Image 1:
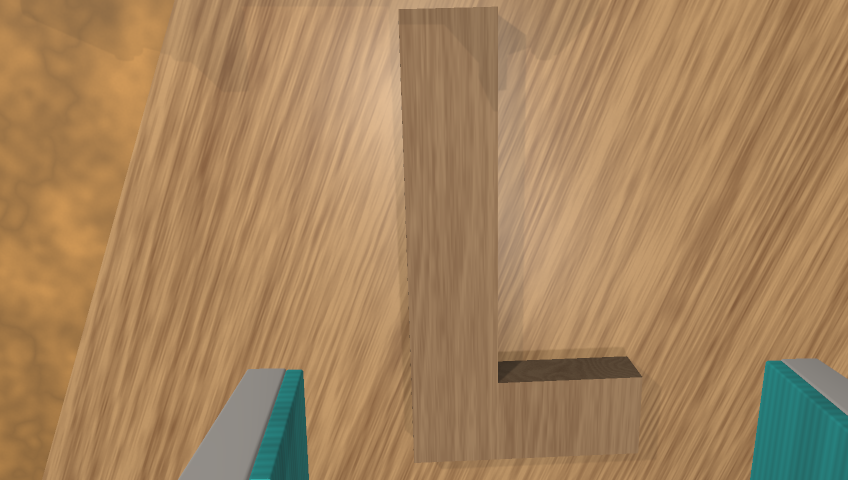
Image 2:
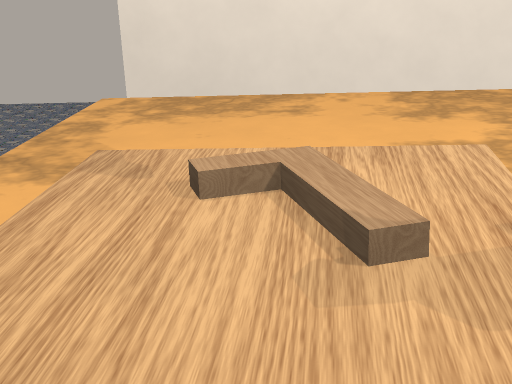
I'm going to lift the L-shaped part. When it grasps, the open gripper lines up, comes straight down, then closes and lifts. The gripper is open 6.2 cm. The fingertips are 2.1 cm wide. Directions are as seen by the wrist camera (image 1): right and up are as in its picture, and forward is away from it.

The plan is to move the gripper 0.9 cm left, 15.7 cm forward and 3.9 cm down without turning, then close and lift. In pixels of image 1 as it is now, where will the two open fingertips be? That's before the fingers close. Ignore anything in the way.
(354, 425) and (527, 421)

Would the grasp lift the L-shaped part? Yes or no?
No

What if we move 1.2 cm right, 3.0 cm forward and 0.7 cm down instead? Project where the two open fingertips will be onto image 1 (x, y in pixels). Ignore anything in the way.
(402, 427) and (744, 420)
